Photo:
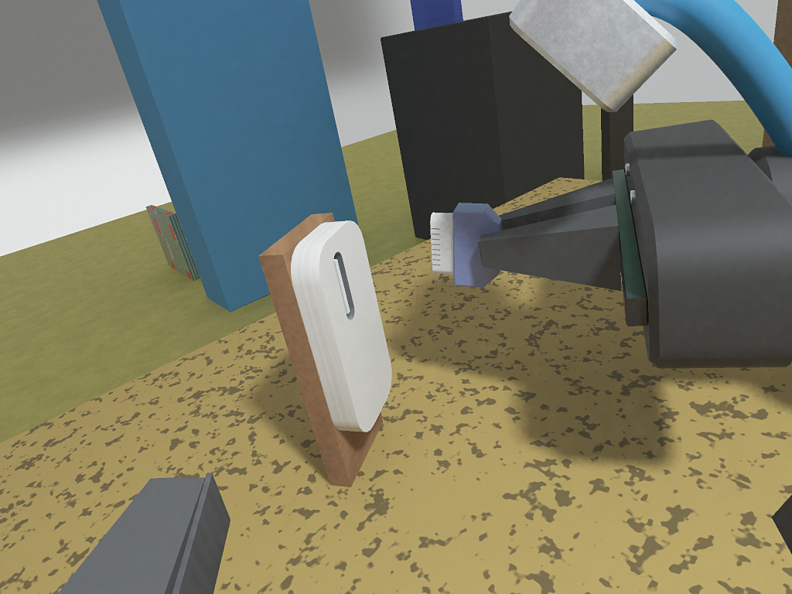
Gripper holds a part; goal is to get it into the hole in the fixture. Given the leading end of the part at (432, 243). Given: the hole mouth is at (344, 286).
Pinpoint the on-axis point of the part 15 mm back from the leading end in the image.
(467, 245)
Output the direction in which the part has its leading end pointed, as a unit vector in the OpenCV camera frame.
[-0.95, -0.09, 0.29]
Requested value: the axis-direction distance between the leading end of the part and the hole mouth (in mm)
23.4 mm
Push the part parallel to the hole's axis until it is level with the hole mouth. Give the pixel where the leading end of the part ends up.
(382, 246)
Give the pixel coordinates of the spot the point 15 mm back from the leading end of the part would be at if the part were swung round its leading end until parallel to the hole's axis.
(467, 241)
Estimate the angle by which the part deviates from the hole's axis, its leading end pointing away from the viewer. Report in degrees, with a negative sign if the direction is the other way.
-3
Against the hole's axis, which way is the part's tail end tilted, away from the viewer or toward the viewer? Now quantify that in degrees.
away, 3°
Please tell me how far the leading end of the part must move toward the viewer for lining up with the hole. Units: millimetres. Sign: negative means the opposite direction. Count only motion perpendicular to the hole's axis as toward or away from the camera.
41.1
